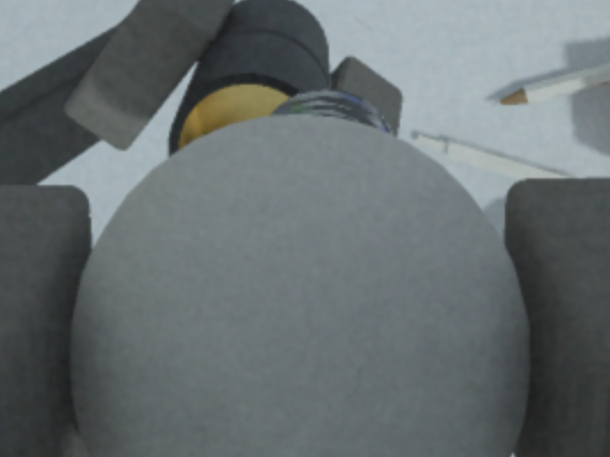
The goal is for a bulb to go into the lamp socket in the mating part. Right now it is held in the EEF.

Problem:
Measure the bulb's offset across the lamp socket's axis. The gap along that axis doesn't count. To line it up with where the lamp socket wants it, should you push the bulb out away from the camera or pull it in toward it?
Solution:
Push out

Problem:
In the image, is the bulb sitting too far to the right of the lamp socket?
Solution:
Yes

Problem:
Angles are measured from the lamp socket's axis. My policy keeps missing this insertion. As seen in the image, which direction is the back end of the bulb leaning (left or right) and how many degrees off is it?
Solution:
Left, 3 degrees

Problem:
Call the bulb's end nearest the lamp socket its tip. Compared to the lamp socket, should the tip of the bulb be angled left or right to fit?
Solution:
Left.
